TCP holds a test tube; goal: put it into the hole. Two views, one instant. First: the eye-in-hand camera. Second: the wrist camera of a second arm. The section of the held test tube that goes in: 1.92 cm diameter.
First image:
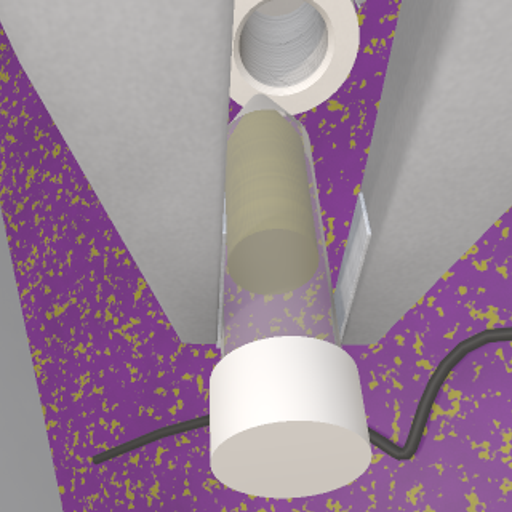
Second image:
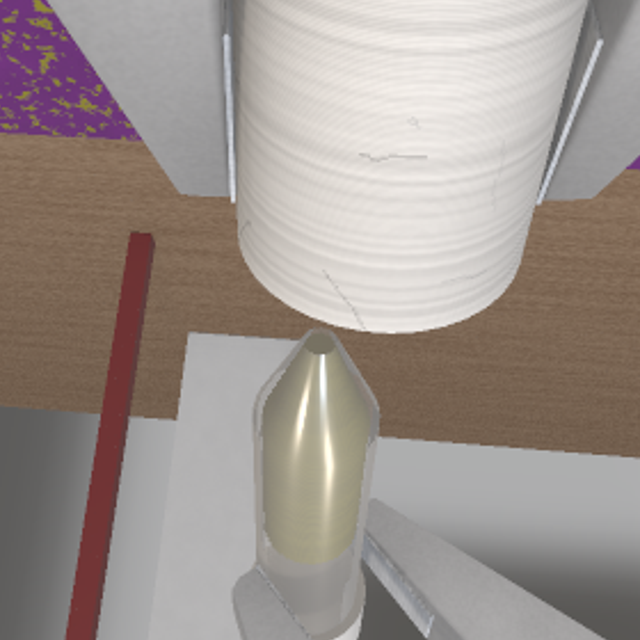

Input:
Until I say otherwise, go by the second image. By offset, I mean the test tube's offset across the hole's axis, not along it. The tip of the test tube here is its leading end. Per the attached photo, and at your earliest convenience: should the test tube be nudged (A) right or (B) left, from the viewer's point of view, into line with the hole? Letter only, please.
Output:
A
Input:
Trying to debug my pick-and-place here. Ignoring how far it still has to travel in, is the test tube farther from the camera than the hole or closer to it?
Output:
Closer
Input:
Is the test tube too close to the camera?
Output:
Yes.
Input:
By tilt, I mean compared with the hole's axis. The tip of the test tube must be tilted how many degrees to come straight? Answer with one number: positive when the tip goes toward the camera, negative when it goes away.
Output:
-3°
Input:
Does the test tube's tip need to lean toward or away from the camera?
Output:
It needs to lean away from the camera.
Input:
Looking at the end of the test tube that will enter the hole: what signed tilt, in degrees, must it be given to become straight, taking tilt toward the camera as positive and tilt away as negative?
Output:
-3°
